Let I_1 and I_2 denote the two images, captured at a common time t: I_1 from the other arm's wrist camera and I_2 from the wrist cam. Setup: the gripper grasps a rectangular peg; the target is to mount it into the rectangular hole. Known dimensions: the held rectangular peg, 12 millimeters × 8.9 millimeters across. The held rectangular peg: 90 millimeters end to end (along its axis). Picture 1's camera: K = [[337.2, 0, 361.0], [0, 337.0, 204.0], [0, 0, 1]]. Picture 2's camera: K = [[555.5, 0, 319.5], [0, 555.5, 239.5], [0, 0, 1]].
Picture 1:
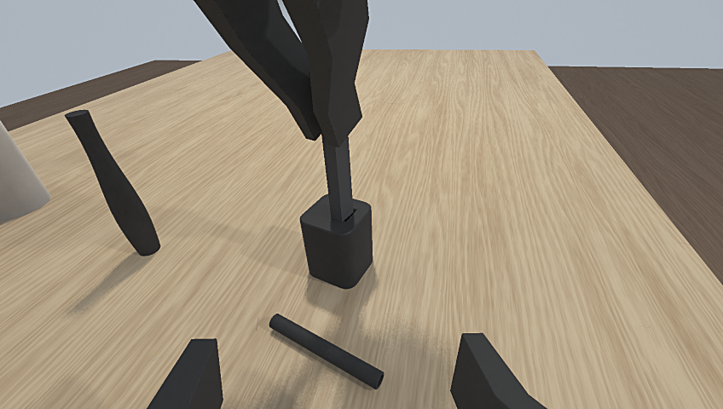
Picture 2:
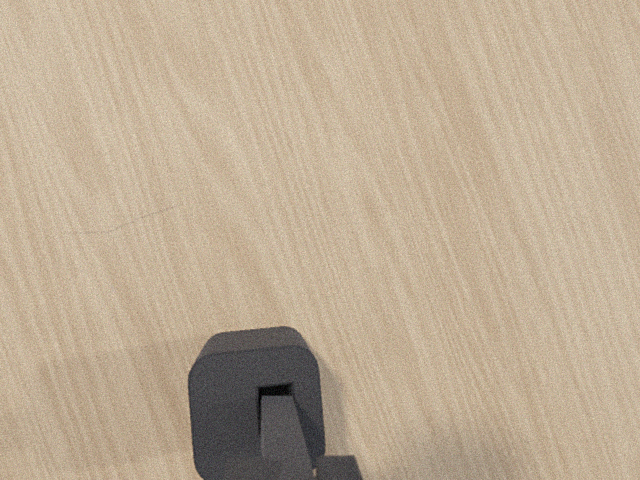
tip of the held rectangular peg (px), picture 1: (342, 214)
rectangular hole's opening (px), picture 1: (344, 213)
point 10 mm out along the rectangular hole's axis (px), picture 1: (343, 200)
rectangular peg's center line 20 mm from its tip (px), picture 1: (339, 188)
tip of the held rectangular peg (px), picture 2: (276, 416)
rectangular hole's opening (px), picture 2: (276, 408)
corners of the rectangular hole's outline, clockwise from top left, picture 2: (257, 388), (291, 384), (295, 429), (260, 433)
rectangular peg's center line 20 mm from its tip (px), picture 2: (279, 438)
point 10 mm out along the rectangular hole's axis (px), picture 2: (277, 418)
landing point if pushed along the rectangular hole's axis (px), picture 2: (276, 416)
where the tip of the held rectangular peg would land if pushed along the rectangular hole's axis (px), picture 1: (342, 215)
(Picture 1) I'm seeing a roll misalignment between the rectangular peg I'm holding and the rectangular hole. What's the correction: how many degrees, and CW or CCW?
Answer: 6° CCW
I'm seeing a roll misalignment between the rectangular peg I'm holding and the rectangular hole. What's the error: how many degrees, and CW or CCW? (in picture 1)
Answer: 6° CW
